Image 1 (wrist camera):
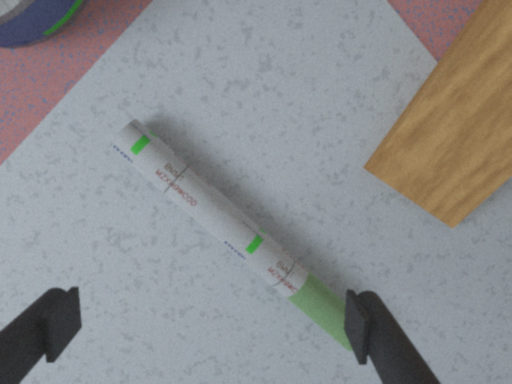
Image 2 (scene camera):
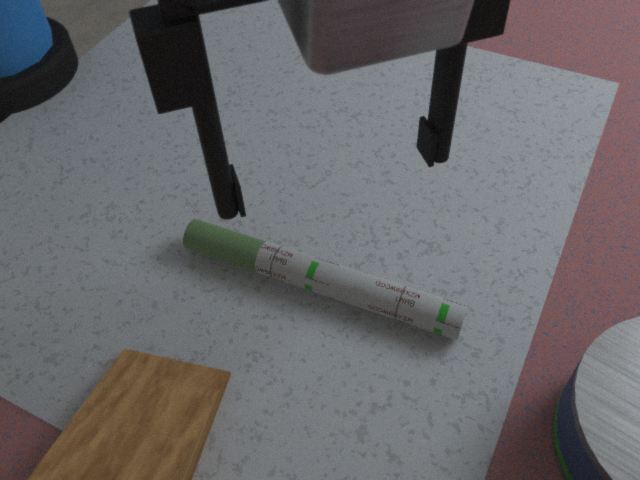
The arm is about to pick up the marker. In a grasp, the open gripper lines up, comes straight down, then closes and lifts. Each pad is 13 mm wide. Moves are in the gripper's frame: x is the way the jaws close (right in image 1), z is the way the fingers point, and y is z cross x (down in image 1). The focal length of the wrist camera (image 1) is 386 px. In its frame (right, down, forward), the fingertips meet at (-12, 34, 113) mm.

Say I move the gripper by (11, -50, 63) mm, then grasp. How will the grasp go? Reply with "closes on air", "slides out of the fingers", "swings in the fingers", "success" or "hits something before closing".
hits something before closing

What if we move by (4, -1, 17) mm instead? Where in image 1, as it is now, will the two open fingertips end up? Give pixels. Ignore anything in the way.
(115, 280) and (345, 282)

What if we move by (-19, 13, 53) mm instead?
(91, 275) and (269, 277)

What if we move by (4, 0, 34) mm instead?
(132, 262) and (334, 264)
